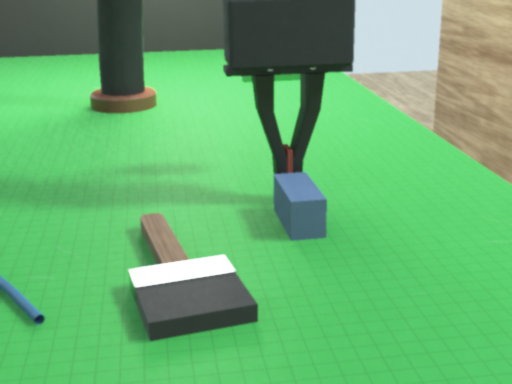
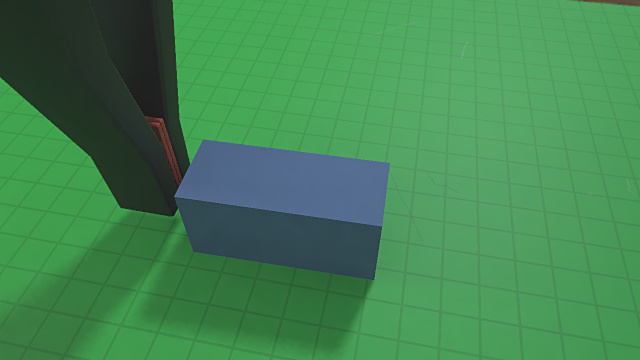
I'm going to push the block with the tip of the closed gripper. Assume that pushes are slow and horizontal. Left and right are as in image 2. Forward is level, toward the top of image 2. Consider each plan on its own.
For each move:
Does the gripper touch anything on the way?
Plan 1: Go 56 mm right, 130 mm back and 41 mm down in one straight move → Yes
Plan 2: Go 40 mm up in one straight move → No
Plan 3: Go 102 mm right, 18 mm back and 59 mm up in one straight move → Yes
